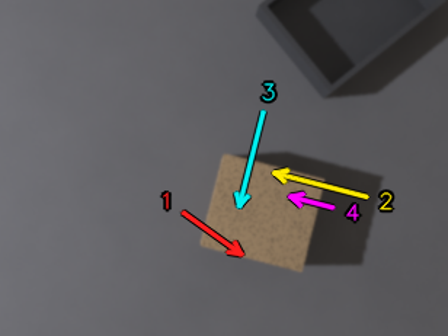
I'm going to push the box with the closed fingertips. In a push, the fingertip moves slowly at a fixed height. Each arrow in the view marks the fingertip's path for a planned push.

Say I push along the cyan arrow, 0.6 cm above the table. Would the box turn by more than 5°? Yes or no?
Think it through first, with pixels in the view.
The push goes from (263, 111) to (239, 206).
In the view, it goes mostly down.
The center of mass is at (260, 211).
The push's line passes left of the center of mass.
Pushing down, left of the center of mass, turns it counterclockwise.
Answer: Yes
